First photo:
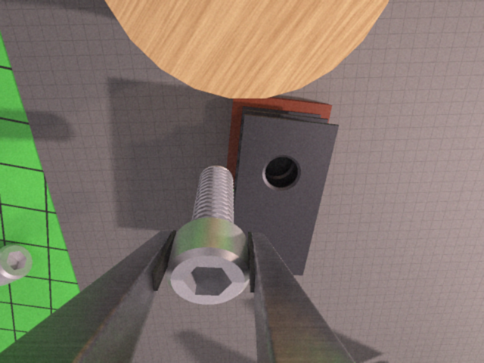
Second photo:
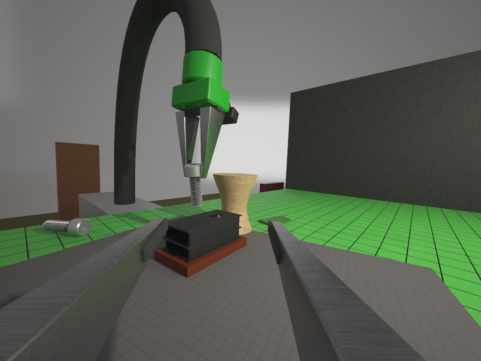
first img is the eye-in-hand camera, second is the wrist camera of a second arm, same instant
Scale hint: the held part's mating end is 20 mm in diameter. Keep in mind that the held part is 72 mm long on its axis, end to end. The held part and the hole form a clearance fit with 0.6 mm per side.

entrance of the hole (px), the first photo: (281, 173)
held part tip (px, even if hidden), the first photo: (216, 179)
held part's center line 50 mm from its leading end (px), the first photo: (211, 239)
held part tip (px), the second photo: (197, 205)
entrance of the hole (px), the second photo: (215, 215)
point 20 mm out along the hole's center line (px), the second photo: (215, 203)
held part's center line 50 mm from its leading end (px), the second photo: (194, 177)
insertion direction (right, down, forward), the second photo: [-0.04, 1.00, 0.09]
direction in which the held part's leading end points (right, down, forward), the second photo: [0.03, 0.97, 0.24]
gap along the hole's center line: 11.2 mm
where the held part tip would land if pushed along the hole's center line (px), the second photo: (197, 211)
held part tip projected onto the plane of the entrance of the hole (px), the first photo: (217, 172)
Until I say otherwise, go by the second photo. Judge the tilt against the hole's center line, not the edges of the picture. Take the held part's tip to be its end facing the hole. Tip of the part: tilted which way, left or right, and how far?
5° to the right
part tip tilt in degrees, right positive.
5
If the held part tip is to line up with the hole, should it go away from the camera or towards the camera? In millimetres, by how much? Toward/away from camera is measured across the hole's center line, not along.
towards, 26.3 mm
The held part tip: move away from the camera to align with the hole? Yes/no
no
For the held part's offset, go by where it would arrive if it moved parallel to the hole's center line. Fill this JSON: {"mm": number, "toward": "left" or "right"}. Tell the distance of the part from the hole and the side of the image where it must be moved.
{"mm": 30.9, "toward": "right"}
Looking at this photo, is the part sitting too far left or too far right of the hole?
It's sitting too far left.
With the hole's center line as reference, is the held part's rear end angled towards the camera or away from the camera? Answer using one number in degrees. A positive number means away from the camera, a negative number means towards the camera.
-8
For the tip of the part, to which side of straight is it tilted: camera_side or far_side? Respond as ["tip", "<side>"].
["tip", "far_side"]
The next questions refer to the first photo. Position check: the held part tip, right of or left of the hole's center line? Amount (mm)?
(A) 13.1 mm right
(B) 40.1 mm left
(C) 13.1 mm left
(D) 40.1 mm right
B
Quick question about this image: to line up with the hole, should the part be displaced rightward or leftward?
It should be displaced rightward.
